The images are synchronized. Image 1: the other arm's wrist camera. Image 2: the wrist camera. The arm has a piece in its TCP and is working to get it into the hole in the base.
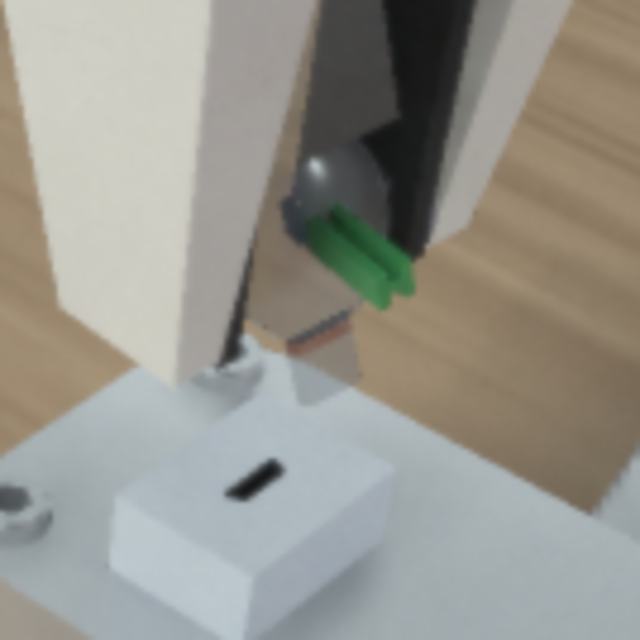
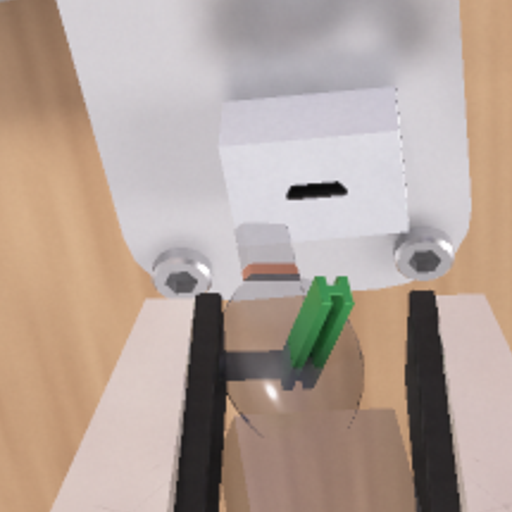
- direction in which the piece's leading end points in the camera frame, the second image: [-0.22, -0.71, 0.67]
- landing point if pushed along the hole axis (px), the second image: (265, 177)
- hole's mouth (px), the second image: (316, 190)
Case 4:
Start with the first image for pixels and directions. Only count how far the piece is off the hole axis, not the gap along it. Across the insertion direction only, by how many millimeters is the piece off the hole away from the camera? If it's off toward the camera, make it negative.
+3 mm
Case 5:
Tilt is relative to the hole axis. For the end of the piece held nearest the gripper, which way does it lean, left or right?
left
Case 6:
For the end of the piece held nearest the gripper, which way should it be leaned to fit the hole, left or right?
right
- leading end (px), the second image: (262, 226)
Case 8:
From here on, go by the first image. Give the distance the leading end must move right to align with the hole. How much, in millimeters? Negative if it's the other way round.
-4
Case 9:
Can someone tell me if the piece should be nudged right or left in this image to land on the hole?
It should be nudged left.
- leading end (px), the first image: (331, 390)
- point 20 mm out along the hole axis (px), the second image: (314, 345)
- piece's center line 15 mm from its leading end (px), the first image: (300, 218)
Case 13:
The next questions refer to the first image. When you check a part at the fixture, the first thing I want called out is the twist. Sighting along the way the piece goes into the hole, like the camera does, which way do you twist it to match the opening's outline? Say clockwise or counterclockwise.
counterclockwise
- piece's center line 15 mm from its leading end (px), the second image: (292, 367)
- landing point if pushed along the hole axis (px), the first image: (319, 466)
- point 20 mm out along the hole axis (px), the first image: (289, 253)
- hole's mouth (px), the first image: (256, 481)
